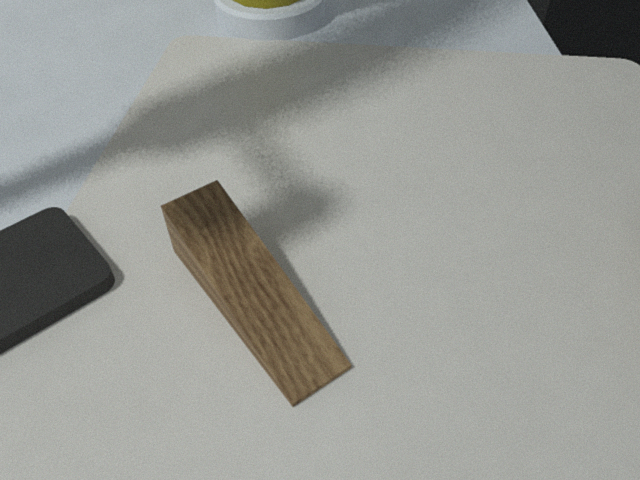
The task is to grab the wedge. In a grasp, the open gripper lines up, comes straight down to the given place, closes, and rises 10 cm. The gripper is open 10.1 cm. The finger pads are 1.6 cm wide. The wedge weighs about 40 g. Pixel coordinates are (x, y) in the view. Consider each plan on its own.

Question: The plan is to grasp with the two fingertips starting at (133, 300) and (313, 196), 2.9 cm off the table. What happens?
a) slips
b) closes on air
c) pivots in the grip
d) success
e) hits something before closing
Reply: b

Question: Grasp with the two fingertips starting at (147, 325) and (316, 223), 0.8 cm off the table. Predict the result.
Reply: It's held firmly, and lifts cleanly.

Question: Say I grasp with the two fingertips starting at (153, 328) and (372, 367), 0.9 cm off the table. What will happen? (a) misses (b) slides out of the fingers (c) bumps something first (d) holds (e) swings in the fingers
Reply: b

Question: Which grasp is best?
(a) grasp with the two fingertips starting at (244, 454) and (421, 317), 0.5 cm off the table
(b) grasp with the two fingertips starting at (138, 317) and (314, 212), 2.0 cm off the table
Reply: (b)

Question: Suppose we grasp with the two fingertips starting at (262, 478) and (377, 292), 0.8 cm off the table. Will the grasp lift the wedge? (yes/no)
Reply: no

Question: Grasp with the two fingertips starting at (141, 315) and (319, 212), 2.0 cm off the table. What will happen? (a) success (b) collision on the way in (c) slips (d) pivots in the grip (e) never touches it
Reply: a

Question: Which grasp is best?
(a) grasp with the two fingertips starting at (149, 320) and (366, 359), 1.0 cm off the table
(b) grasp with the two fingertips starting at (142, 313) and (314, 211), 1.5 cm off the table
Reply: (b)

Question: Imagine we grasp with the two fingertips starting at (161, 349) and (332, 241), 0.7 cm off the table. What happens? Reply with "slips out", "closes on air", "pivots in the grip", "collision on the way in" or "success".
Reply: success

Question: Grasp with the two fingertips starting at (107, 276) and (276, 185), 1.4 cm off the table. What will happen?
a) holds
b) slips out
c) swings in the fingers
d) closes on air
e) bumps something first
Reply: a
